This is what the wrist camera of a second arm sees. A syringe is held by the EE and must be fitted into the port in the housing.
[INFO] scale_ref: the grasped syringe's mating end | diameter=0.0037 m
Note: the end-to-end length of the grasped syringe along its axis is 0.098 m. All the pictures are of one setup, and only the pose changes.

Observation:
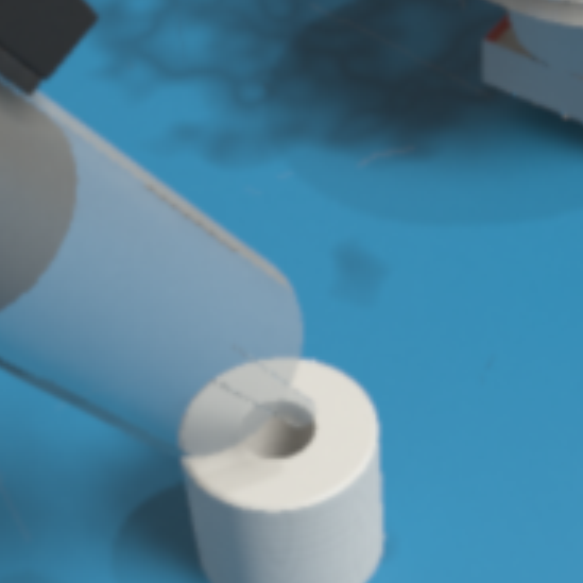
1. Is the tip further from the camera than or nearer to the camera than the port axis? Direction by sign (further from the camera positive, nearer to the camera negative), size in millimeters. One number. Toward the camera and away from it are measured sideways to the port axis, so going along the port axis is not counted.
-4
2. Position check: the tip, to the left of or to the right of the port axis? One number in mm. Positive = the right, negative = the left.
3
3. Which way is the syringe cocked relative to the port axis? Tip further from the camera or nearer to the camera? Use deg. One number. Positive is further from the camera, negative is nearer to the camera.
18

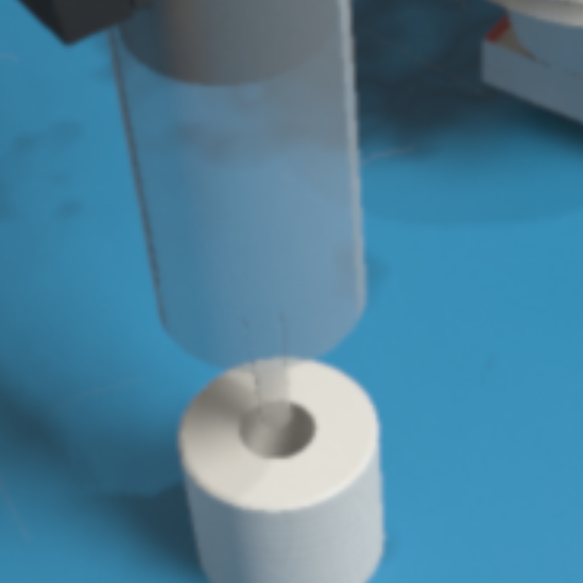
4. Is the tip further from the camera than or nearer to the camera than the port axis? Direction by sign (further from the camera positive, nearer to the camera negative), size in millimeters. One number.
0
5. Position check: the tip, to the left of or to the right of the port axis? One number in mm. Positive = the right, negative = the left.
0
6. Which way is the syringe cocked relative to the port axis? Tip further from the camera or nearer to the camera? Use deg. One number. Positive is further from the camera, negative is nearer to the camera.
0

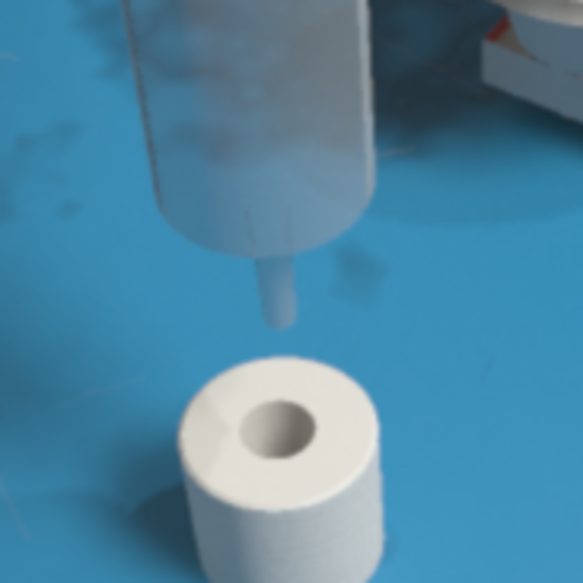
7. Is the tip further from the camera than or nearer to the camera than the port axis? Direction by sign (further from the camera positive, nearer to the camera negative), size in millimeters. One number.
1
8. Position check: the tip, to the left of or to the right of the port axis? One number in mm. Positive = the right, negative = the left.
1
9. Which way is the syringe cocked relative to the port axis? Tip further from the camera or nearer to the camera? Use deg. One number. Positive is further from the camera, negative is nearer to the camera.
0

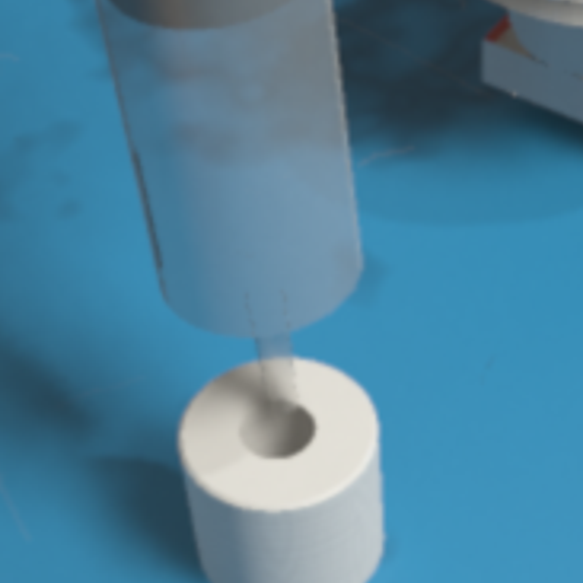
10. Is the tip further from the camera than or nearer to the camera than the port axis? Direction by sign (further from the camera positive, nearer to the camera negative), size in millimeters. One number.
3
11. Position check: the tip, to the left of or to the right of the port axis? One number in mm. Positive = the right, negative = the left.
1
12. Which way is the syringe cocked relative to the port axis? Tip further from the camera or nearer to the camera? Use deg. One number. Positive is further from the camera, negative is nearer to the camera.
-6

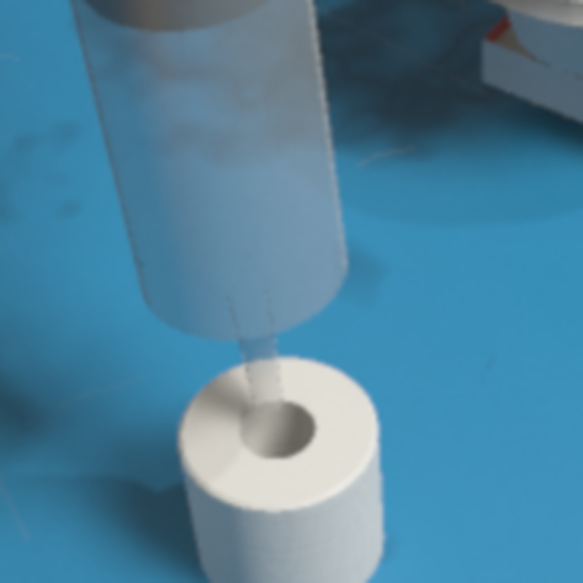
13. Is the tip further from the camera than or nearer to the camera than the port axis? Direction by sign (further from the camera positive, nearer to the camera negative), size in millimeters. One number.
1
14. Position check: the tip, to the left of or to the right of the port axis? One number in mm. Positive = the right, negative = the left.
-1
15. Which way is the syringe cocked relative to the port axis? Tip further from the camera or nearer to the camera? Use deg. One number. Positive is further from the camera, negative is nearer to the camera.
-5

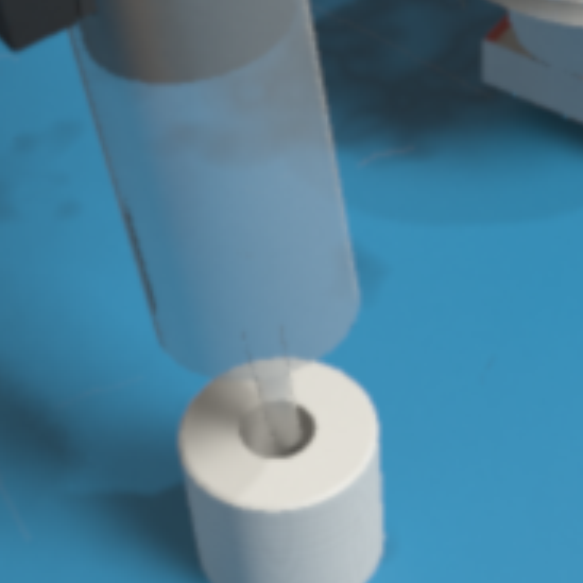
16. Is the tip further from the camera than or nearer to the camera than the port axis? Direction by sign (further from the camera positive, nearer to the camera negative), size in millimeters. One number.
-1
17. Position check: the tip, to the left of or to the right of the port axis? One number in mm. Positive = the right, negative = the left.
1
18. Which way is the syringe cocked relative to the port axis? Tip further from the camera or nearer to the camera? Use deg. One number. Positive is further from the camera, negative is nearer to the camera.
-4

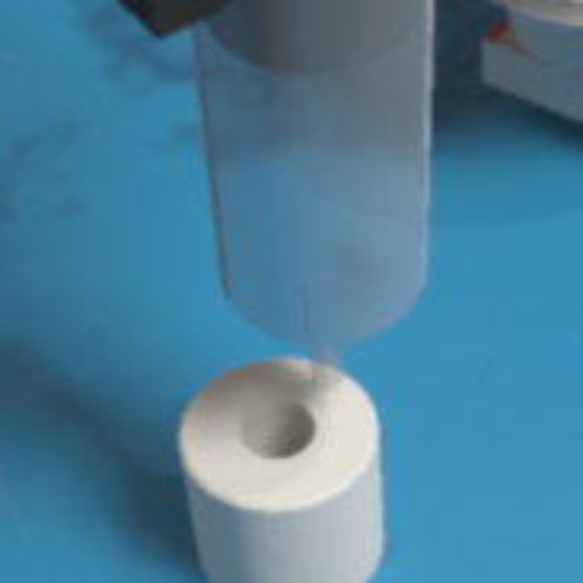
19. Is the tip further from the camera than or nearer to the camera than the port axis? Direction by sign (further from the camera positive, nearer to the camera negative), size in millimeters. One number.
3
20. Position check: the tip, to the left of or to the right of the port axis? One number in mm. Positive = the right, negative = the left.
5
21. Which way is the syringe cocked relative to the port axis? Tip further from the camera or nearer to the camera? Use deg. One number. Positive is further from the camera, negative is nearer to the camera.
4

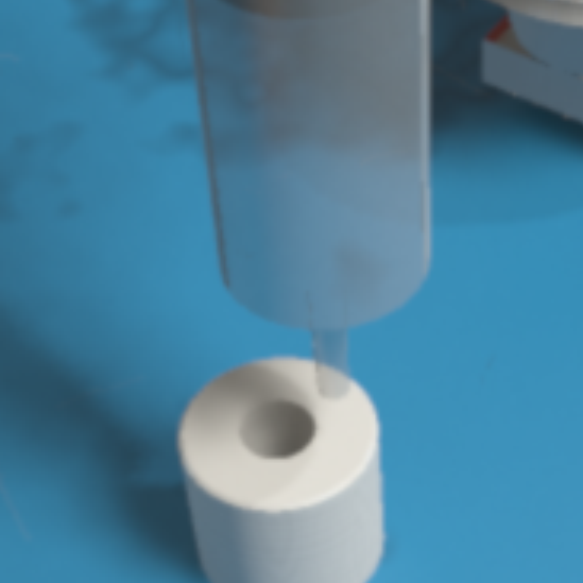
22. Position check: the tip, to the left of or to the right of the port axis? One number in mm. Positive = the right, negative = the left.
6
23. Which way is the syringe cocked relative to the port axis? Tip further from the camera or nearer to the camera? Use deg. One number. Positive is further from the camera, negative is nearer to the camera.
-3
